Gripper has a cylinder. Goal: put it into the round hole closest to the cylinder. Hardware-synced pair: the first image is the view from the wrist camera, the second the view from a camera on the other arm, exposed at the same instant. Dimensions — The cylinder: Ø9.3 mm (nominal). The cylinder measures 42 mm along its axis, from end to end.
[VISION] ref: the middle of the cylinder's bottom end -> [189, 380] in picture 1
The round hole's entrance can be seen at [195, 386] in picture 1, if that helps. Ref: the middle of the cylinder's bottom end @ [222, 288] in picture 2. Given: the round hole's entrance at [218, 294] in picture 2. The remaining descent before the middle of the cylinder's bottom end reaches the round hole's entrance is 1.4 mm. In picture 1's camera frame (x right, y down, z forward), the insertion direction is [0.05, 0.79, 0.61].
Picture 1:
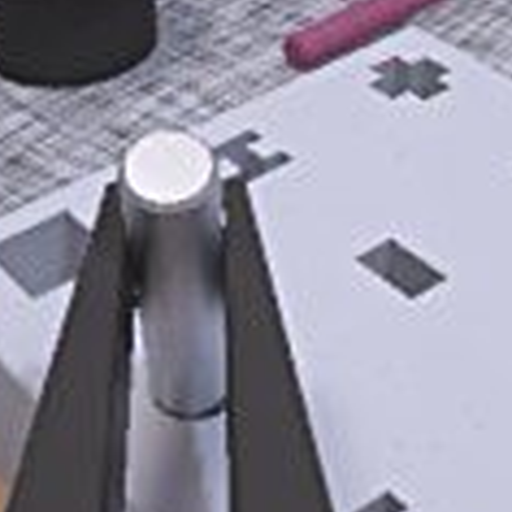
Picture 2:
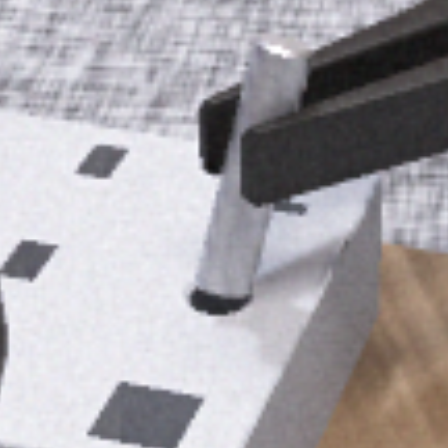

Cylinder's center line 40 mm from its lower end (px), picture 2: [282, 52]

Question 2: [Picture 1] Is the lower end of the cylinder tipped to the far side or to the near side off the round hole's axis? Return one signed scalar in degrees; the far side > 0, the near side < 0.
+18
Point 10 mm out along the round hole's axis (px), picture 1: [189, 322]
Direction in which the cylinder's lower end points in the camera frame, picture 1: [0.01, 0.56, 0.83]
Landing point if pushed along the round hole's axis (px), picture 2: [222, 295]
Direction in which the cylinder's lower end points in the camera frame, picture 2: [-0.27, 0.90, 0.35]
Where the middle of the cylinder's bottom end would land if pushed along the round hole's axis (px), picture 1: [190, 388]
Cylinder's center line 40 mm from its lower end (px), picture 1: [169, 176]

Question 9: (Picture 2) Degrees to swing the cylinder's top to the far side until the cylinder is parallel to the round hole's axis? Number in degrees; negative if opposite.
-12

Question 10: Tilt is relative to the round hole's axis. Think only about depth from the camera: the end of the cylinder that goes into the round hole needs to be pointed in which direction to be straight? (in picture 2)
Away from the camera
